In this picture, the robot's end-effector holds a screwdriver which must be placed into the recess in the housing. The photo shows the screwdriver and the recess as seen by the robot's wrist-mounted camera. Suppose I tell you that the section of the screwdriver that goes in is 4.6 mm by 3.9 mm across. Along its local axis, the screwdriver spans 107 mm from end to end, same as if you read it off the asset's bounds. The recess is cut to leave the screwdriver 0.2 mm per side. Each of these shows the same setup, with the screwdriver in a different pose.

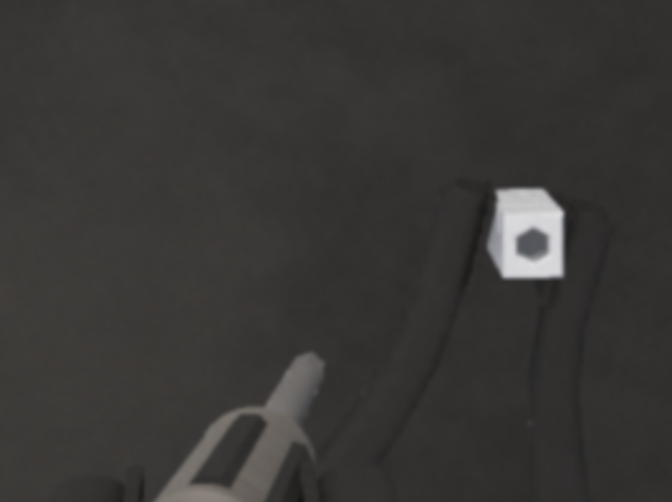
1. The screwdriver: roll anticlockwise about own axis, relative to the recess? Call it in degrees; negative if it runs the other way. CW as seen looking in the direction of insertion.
-12.4
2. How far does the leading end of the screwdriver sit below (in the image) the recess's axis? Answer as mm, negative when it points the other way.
15.3
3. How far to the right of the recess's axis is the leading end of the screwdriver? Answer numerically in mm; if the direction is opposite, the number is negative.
-30.3
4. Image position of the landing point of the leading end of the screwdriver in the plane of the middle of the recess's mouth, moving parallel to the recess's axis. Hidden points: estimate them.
[309, 351]
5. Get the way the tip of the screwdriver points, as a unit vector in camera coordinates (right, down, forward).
[0.14, -0.09, 0.99]

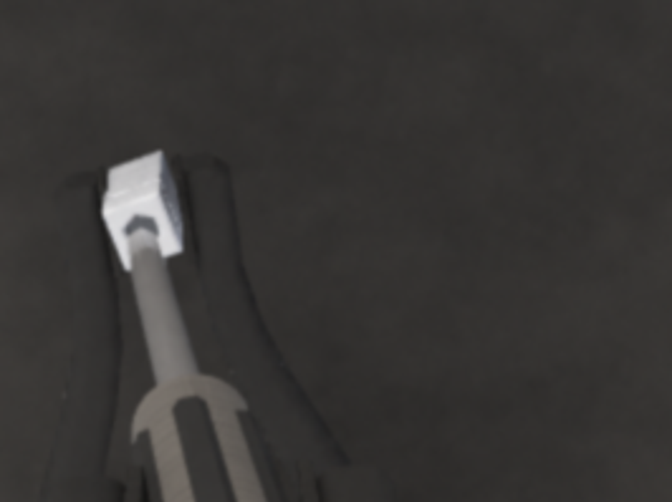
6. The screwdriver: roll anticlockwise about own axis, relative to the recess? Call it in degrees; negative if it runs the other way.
-18.0
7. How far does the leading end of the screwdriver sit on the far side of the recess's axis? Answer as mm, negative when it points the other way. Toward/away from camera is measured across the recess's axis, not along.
-0.1
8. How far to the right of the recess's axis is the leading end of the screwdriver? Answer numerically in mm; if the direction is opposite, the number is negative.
0.1
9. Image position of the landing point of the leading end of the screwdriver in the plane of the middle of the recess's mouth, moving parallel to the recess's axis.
[143, 231]
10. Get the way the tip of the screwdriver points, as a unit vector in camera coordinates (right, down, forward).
[-0.10, -0.29, 0.95]

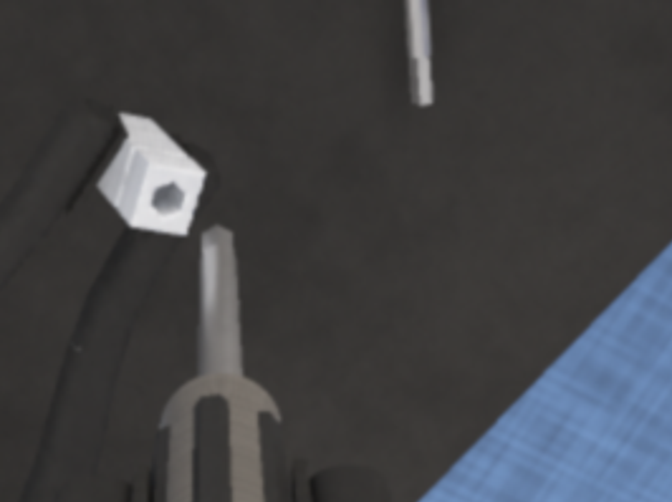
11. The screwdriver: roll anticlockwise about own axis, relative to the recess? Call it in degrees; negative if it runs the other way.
18.6
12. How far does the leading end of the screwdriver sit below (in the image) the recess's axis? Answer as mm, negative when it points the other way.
5.6
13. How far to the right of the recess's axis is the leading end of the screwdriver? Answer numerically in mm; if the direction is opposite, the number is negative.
5.9
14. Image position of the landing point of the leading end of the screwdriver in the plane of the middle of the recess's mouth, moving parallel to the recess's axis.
[211, 233]
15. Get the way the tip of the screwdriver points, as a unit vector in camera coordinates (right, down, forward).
[0.01, -0.30, 0.96]

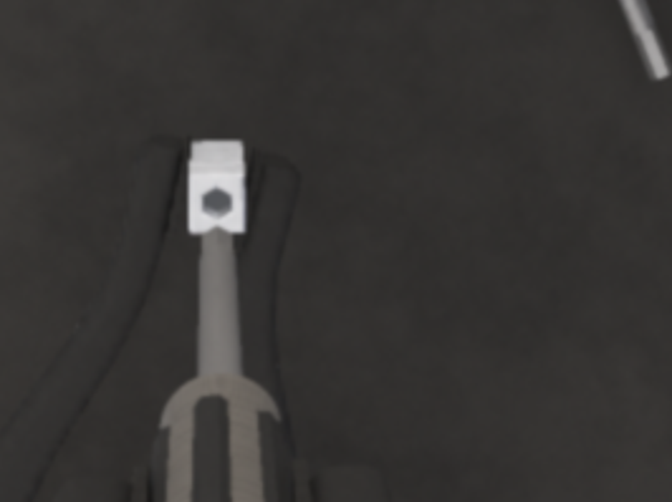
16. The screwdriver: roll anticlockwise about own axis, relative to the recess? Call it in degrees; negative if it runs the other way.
1.5
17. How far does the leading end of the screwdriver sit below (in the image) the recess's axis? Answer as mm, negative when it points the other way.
-1.3
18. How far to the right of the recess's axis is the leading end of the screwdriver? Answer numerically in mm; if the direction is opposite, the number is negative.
0.0
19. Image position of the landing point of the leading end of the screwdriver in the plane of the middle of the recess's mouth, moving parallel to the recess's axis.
[216, 196]
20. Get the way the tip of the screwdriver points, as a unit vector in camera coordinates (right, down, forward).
[0.01, -0.30, 0.96]

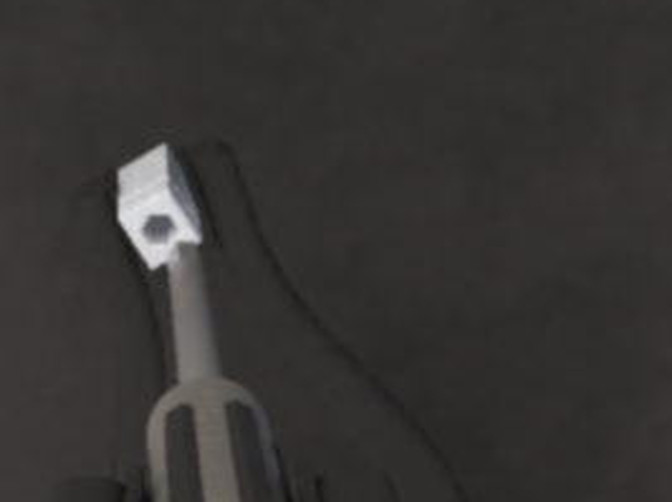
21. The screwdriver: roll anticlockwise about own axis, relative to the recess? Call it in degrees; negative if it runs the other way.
-5.5
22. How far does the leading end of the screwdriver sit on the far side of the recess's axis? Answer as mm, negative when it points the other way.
0.0
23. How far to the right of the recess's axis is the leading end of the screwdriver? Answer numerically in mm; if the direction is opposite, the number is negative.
3.0
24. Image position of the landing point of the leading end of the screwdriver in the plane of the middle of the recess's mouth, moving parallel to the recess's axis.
[181, 228]
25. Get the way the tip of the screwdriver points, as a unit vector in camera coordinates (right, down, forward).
[-0.04, -0.27, 0.96]

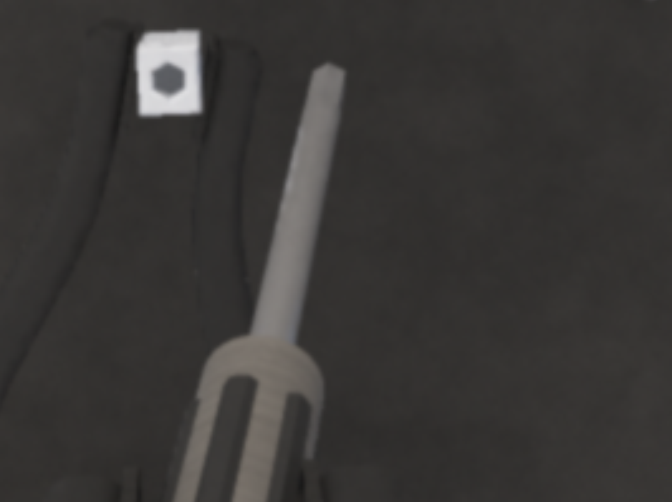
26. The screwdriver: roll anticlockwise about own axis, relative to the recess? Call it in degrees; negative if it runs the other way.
0.0
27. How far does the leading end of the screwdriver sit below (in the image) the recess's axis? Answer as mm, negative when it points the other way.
-1.8
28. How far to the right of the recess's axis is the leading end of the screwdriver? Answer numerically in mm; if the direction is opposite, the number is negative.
20.6
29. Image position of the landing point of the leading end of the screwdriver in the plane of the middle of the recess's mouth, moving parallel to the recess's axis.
[323, 67]
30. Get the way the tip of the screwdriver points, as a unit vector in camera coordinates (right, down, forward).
[0.16, -0.53, 0.83]

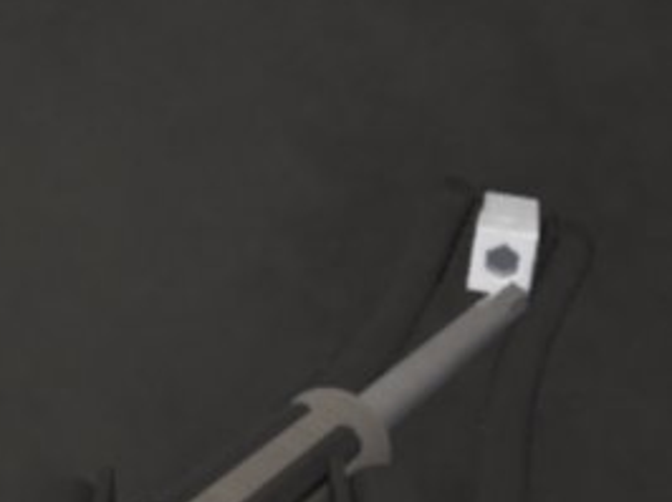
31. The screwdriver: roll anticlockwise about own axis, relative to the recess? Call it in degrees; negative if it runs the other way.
9.5
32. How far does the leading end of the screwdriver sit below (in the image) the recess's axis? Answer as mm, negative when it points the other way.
1.5
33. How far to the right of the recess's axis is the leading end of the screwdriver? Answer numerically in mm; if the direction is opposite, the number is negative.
1.4
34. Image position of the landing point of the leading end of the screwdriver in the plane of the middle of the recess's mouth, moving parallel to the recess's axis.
[513, 274]
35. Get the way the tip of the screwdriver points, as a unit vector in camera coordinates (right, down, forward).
[0.42, -0.20, 0.89]

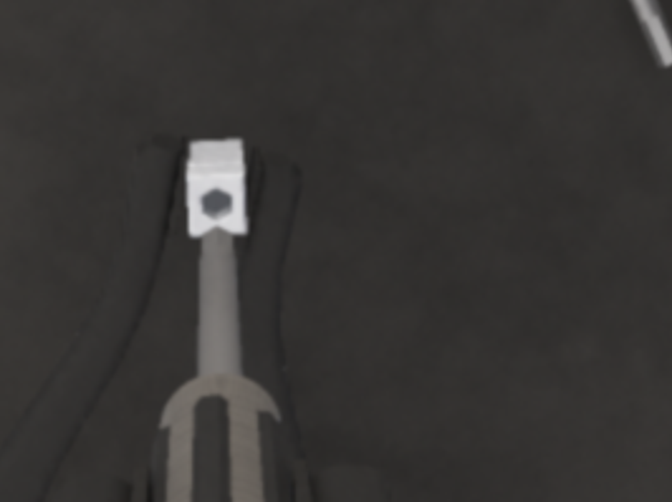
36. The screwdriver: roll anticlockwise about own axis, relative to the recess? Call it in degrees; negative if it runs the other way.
0.0
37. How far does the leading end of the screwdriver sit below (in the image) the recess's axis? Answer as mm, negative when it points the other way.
0.0
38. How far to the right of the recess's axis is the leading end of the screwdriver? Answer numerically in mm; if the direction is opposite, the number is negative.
0.0
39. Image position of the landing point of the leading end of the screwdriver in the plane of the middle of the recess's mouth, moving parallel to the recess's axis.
[216, 205]
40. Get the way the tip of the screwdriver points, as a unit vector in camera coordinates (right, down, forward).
[0.01, -0.30, 0.96]
